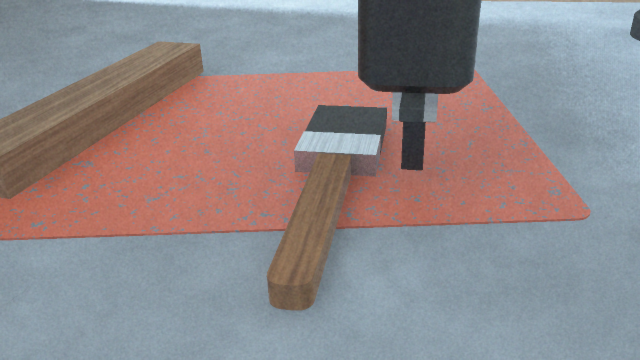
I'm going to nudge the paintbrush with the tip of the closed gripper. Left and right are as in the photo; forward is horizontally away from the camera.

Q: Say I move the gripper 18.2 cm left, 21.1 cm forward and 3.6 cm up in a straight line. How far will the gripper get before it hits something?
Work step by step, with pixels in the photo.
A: Path of the gripper's tip: (412, 163) to (156, 15)
Height above the table: 0.9 cm to 4.4 cm
After 1.8 cm, a finger hits the paintbrush at (376, 153).
Answer: About 1.8 cm
